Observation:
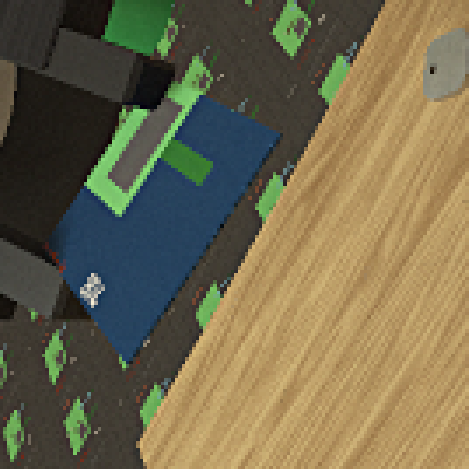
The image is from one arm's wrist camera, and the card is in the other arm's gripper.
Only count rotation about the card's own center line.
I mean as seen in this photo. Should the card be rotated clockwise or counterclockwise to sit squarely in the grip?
Counterclockwise

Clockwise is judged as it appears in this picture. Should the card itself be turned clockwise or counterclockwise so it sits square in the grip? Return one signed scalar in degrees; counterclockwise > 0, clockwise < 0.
15.6

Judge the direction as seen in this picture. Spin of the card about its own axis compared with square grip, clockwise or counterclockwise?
Clockwise
